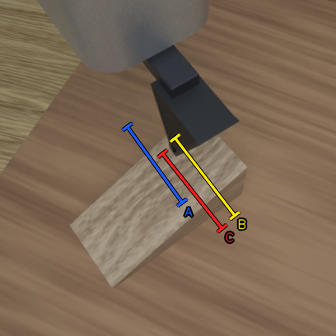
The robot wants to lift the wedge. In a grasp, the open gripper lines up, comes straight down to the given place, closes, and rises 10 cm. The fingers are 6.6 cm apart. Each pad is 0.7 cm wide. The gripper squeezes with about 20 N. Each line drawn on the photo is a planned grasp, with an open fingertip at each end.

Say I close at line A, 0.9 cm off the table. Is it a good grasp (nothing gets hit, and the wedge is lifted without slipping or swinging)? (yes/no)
no
